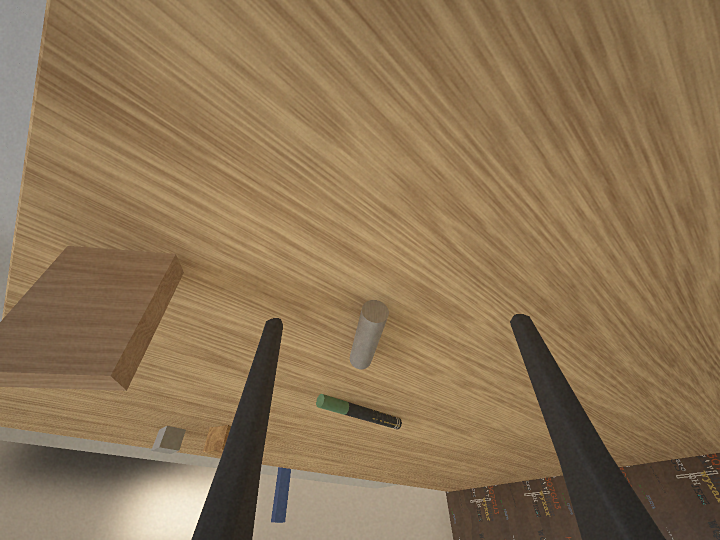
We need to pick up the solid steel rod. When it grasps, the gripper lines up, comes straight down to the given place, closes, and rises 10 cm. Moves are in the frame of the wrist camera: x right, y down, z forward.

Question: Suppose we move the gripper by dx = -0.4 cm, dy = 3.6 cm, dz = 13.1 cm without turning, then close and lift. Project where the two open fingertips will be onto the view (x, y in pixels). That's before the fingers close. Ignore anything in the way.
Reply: (316, 338) and (433, 336)

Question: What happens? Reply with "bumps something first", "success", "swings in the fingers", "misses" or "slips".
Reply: success

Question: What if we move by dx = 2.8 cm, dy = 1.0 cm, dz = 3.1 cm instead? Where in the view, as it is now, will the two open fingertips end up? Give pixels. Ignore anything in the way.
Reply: (349, 330) and (536, 327)

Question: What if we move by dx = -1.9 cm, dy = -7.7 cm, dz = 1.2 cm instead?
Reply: (247, 155) and (458, 152)
